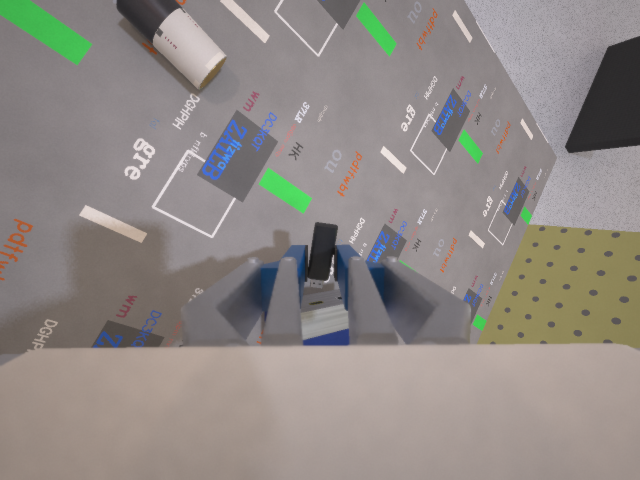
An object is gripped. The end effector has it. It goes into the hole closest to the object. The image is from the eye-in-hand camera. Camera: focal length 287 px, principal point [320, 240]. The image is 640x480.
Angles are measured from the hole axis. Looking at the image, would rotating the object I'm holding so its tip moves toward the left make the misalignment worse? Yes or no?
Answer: Yes
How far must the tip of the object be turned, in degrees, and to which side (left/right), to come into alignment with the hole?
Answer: 8 degrees, right
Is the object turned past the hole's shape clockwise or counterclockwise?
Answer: clockwise
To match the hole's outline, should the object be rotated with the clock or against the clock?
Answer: against
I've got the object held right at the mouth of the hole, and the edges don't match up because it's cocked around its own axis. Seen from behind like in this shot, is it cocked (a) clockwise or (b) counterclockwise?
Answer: a
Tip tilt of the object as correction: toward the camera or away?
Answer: As correction, the tip should be tilted 17° toward the camera.
